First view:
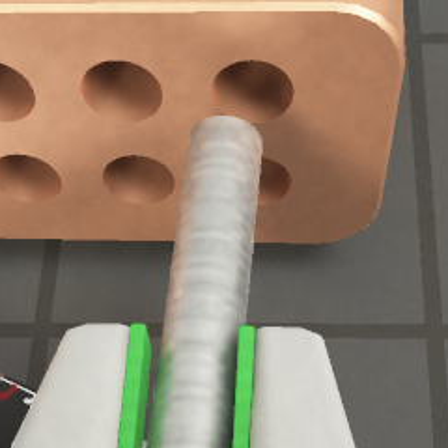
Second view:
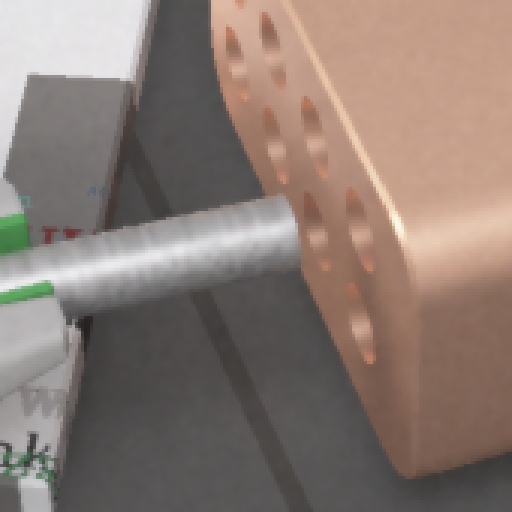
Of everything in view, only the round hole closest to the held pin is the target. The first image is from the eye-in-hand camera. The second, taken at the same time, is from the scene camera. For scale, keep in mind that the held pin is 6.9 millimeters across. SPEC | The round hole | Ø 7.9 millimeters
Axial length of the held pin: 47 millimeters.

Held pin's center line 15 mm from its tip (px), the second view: (126, 267)

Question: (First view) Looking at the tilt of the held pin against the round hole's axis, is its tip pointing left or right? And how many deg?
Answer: 1.8° right

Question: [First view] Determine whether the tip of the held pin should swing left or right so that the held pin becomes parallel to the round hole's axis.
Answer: Left
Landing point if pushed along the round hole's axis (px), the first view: (229, 95)
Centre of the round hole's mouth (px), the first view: (252, 93)
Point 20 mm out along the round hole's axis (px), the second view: (144, 285)
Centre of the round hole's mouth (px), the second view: (360, 229)
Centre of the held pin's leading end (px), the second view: (289, 231)

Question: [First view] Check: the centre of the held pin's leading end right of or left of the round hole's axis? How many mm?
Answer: 2 mm left

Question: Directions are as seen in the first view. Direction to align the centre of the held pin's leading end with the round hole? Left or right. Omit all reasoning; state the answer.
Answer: Right
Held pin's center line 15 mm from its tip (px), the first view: (210, 276)

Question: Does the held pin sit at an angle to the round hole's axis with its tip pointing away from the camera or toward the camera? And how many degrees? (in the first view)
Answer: 1.0° away
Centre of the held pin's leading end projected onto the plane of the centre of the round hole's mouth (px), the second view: (352, 215)
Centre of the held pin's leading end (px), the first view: (225, 143)

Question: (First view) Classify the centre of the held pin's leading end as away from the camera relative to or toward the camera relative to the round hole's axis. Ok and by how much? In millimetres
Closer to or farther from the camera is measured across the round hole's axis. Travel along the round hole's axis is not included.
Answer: 0 mm
